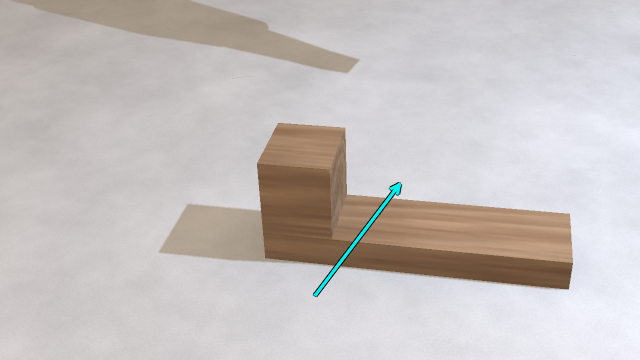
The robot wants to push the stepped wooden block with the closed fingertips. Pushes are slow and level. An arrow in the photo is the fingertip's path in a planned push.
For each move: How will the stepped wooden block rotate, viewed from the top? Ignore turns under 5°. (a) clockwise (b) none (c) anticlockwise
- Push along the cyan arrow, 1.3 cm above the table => a
